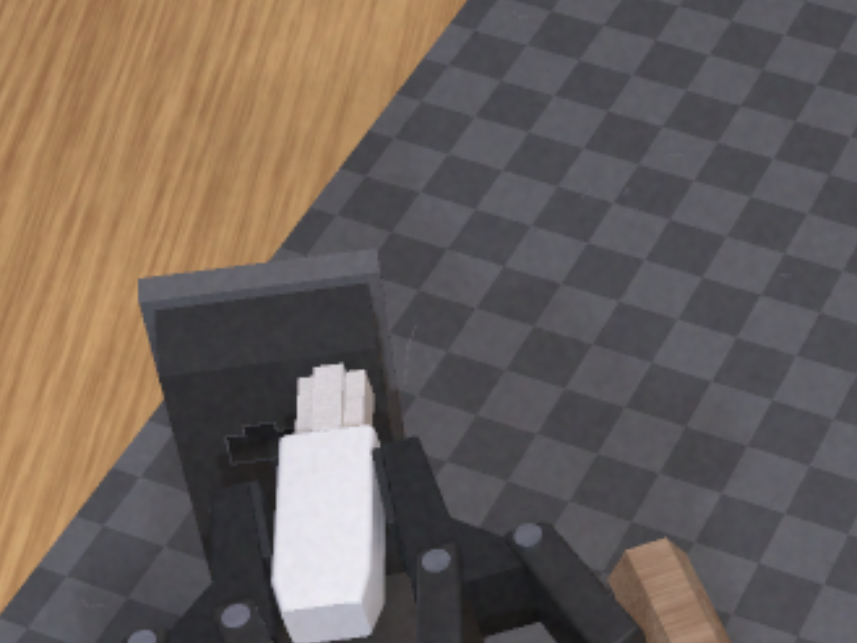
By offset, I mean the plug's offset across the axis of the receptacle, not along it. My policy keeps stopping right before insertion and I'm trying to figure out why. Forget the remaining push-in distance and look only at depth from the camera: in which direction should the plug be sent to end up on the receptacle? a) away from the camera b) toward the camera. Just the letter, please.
a
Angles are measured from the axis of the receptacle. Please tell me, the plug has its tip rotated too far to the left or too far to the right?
Too far to the right.
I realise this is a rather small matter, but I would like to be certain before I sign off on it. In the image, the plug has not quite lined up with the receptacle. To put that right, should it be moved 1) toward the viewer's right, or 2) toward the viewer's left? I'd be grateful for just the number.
2
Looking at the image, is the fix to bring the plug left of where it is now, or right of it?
The fix is to bring it left.
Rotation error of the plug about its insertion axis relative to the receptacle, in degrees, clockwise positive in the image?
-7
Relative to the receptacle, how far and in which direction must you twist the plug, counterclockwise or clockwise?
Twist it 7° clockwise.
